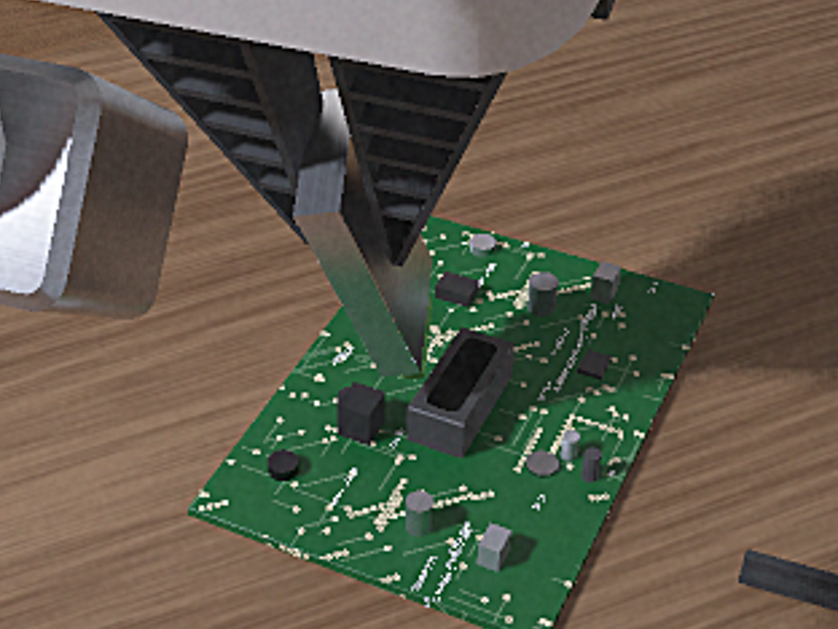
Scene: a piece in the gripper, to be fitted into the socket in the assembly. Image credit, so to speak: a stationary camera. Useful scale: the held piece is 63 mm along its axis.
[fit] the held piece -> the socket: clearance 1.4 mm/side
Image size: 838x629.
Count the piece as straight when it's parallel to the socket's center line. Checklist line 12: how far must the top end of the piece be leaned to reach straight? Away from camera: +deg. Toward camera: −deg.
15°
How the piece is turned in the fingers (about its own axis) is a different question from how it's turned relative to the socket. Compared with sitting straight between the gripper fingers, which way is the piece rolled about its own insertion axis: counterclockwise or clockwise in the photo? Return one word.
counterclockwise
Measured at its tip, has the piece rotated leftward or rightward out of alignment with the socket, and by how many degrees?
Rightward, 16°
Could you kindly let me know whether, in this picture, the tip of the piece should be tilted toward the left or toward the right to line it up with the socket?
The tip should be tilted toward the left.
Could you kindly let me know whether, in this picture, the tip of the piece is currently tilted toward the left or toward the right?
The tip is tilted toward the right.
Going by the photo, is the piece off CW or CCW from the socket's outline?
It's off 18° CCW.
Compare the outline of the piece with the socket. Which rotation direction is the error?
Counterclockwise
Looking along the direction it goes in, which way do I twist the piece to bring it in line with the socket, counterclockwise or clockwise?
Twist it 18° clockwise.
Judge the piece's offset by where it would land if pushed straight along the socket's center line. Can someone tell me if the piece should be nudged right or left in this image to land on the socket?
It should be nudged right.
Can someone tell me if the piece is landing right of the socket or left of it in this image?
It's landing left of it.
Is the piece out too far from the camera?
Yes
